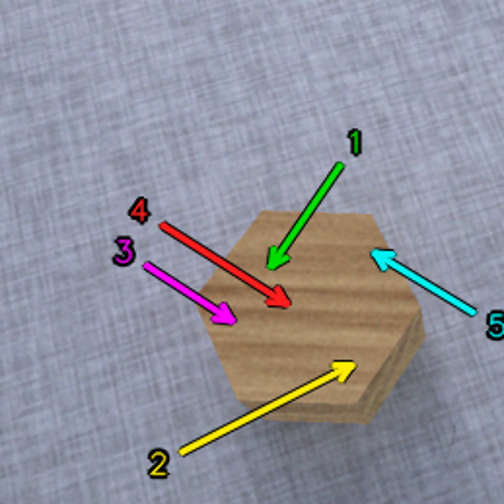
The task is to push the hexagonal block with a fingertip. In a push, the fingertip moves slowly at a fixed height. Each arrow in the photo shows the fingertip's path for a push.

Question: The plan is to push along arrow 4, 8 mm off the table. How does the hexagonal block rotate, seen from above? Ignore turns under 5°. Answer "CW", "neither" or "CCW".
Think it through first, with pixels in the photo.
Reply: The push goes from [162, 225] to [286, 303].
In the photo, it goes mostly right.
The center of mass is at [316, 319]. Projected to the push's height, it's at [319, 324].
The push's line passes through the center of mass.
Pushing right, through the center of mass, slides it with almost no turn.
Answer: neither
